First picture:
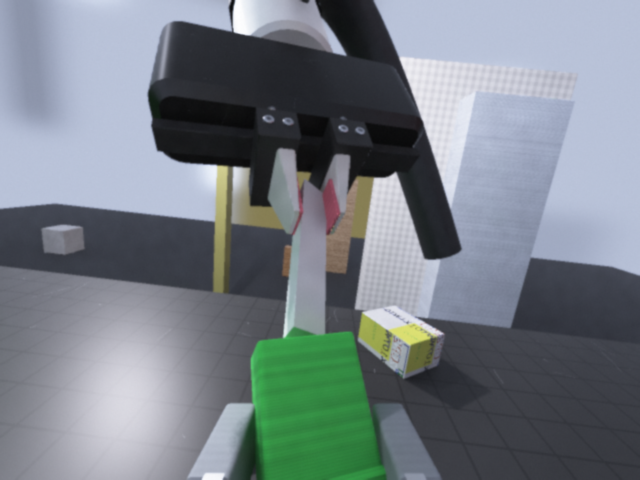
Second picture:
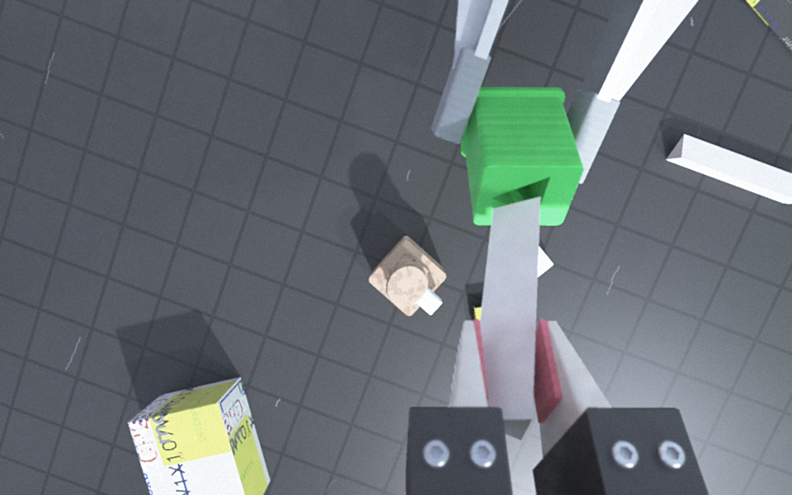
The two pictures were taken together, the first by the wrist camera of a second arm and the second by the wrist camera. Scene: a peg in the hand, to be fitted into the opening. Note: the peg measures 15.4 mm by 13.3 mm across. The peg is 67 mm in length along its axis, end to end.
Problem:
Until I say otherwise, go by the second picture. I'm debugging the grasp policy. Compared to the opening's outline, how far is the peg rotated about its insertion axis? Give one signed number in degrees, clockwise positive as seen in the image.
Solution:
-2.7°
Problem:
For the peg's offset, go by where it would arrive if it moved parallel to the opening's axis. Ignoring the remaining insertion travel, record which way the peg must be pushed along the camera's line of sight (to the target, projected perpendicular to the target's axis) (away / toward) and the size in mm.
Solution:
Toward, 1.2 mm
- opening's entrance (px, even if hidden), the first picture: (298, 346)
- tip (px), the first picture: (300, 334)
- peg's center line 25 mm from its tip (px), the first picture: (304, 270)
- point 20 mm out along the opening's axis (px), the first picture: (291, 290)
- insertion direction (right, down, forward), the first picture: [0.16, 0.85, -0.50]
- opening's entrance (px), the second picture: (525, 198)
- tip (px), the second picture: (521, 212)
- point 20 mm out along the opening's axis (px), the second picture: (536, 248)
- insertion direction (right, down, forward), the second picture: [0.00, -0.79, 0.61]
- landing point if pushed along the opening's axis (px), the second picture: (519, 202)
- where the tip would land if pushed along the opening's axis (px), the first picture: (302, 346)
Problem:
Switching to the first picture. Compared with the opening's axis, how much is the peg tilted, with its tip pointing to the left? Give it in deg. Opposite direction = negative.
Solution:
11.0
